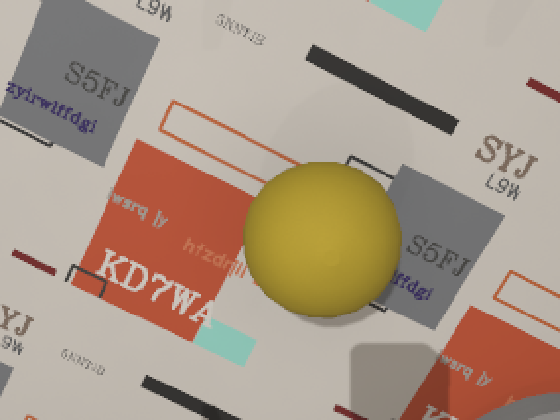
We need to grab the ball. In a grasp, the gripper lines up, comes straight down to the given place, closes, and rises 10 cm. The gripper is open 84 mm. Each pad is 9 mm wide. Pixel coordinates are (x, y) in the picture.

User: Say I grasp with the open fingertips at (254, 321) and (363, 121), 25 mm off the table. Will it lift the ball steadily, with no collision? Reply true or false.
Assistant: true
